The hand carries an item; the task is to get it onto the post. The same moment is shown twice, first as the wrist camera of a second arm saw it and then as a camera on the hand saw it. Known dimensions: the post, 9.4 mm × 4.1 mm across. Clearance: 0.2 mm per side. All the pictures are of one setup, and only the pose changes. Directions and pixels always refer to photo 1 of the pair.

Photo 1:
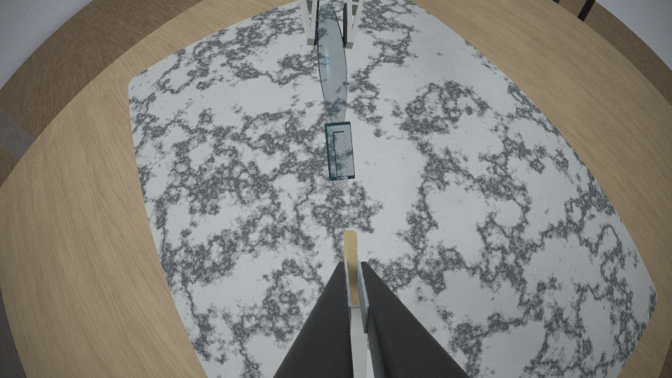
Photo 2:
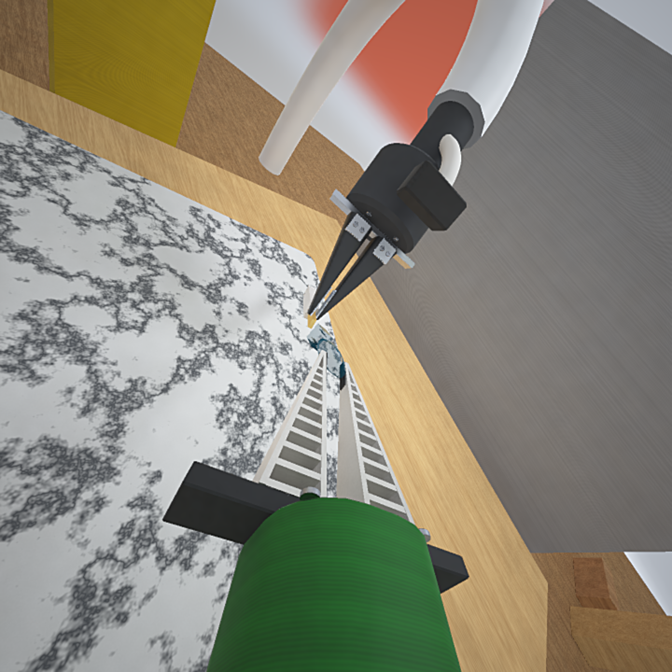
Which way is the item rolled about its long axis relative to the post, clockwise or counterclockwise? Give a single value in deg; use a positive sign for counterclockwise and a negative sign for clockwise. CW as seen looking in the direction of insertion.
-11.1

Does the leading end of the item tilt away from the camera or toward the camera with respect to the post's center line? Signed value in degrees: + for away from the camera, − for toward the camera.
8.6

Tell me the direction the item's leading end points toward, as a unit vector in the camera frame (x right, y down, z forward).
[0.09, 0.99, 0.15]

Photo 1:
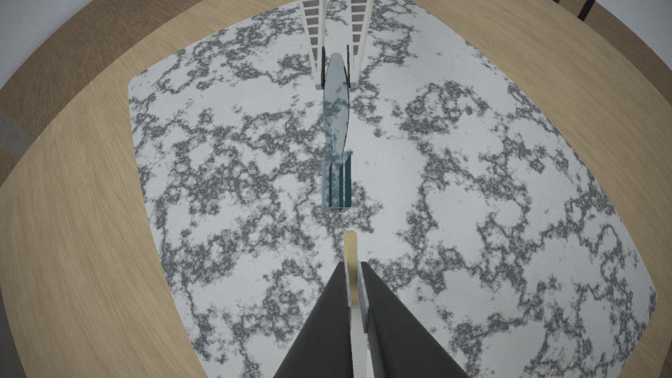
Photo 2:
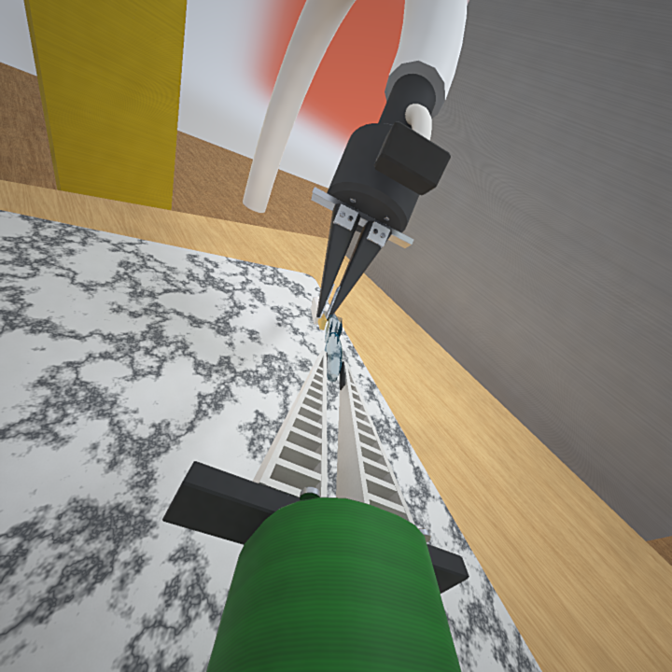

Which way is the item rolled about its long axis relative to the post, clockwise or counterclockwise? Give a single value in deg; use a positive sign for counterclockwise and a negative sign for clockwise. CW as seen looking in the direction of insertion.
0.0

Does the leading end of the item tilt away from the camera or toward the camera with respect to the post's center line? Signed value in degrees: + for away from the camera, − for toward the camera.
-12.8

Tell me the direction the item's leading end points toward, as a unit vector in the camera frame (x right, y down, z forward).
[-0.01, 0.98, -0.22]

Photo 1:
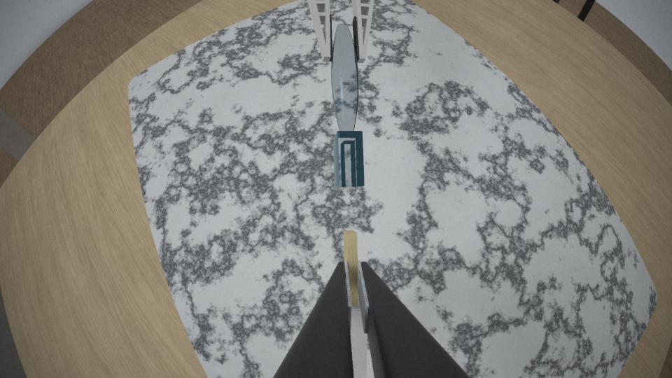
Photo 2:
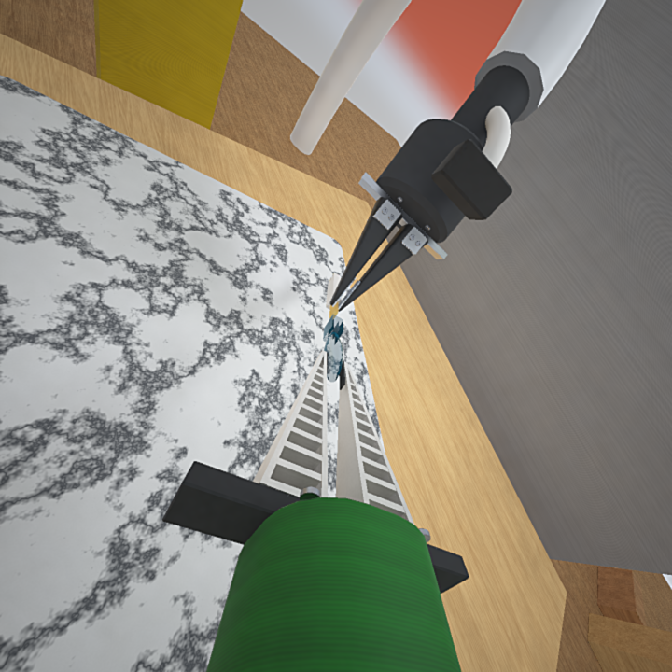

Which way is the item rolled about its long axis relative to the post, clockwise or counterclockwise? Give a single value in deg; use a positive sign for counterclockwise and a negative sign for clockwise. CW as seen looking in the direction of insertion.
0.0

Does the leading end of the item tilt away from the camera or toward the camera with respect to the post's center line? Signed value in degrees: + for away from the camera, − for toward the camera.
0.0

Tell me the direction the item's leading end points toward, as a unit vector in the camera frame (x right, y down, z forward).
[0.03, 1.00, 0.00]
